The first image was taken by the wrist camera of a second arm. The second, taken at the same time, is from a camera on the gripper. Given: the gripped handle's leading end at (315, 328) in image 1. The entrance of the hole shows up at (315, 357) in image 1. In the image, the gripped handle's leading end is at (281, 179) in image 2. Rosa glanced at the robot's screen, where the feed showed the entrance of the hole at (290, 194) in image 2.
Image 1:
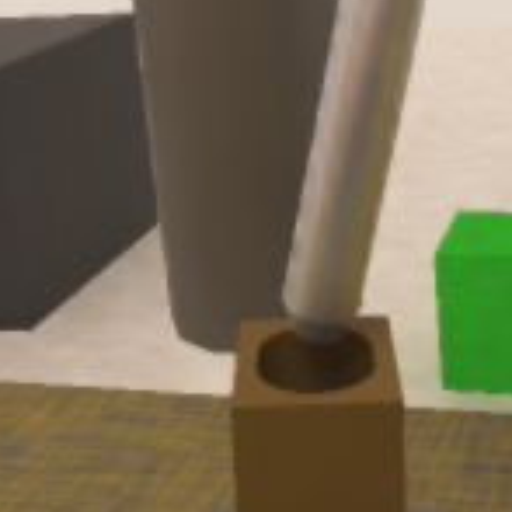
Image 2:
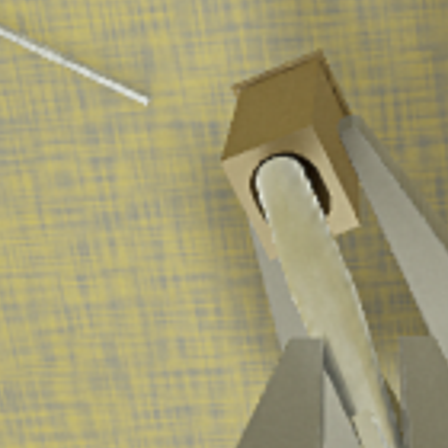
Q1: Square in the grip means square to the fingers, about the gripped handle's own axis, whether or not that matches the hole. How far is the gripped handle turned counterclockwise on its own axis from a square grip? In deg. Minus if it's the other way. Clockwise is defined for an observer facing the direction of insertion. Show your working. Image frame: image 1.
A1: Across its leading end, its midline runs from (293, 324) to (337, 331)
Square in the fingers, that would run from (295, 321) to (335, 335)
So it's rolled about 23° counterclockwise
Final answer: 23
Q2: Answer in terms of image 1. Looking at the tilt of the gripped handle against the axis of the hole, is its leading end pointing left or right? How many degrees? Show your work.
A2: Leading end at (315, 328)
30 mm back along its center line: (364, 89)
If it were straight, that would be at (306, 81)
The difference has a component of 56.6 px right
At about 9.0 px/mm, that's 56.6 / 9.0 = 6.3 mm
Its back end leans asin(6.3 / 30) = 12° that way, so its leading end points left
Final answer: Left, 12 degrees
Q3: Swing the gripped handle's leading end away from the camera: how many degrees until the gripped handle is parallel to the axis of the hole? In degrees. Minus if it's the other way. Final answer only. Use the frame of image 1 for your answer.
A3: -3
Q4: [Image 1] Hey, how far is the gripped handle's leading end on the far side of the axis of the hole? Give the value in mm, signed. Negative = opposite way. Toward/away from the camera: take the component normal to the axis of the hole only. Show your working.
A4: Image 1: leading end at (315, 328), hole at (315, 357)
Image 2: leading end at (281, 179), hole at (290, 194)
Let g be the gap along the axis, d the offset away from image 1's camera, and s the offset to the right in image 1
s ≈ 0.1 mm
In image 1 it looks 3.4 mm out along the axis: 0.9 g + 0.44 d = 3.4
In image 2 it looks -2.4 mm out along the axis: 0.45 g - 0.77 d - 0.45 s = -2.4
Solving: g = 1.8 mm, d = 4.1 mm
Final answer: 4.1
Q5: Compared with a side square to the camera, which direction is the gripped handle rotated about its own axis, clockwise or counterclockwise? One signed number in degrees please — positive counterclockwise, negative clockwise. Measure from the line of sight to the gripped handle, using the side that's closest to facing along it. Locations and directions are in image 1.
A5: 6
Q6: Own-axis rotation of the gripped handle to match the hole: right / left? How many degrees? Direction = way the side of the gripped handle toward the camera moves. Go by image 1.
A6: 0 degrees
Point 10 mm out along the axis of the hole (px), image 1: (312, 276)
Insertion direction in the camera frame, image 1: [0.03, 0.96, 0.27]
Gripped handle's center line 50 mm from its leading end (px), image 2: (336, 325)
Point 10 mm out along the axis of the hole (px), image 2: (287, 219)
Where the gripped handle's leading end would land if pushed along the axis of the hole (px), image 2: (281, 175)
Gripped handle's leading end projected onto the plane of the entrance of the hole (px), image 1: (315, 341)
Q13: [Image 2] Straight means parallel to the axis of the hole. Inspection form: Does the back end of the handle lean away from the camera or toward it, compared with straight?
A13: The back end leans 4° toward the camera.
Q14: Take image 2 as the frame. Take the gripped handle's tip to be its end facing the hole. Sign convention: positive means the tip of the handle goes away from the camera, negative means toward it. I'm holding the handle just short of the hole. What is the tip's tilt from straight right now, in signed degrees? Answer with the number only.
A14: 4
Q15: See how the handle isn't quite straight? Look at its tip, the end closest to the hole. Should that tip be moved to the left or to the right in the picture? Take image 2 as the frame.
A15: Right
